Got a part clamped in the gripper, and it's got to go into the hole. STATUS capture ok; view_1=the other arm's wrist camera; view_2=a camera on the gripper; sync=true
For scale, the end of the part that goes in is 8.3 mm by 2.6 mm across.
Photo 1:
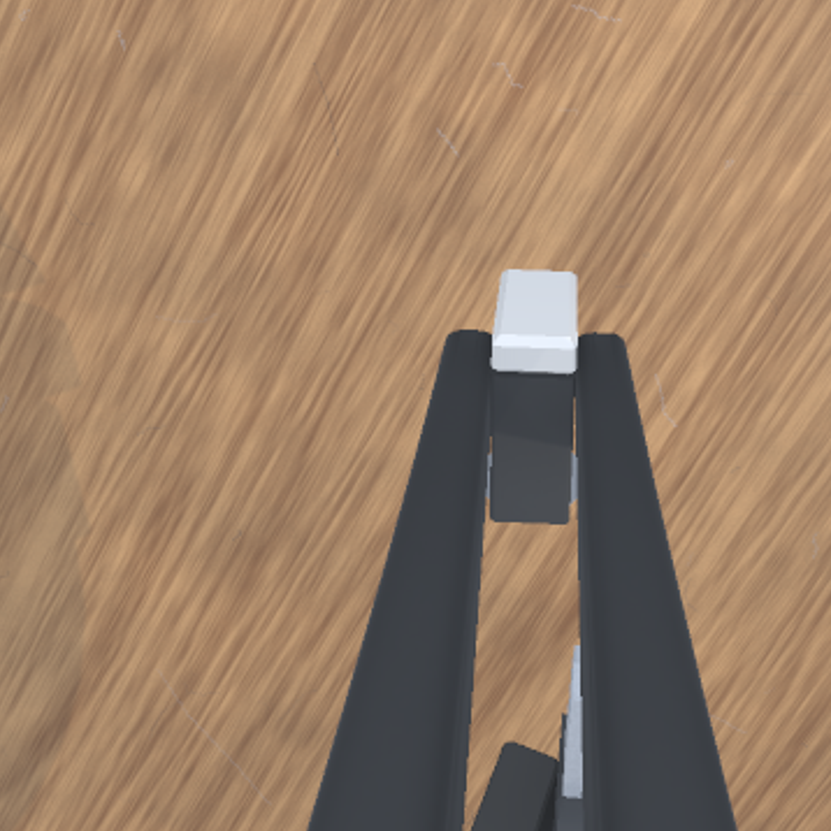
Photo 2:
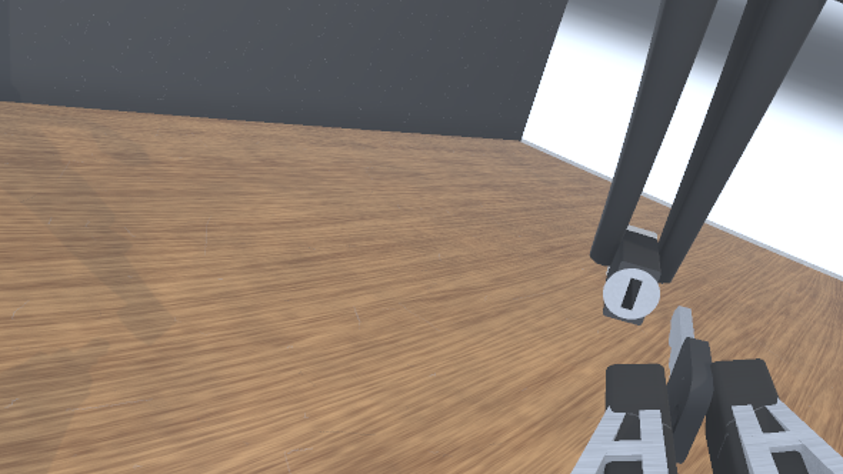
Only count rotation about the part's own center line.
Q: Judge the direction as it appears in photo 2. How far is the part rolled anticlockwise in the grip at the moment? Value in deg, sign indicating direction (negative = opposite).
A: -16
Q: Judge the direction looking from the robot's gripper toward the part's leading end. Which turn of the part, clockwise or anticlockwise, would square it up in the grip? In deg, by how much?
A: 16° anticlockwise
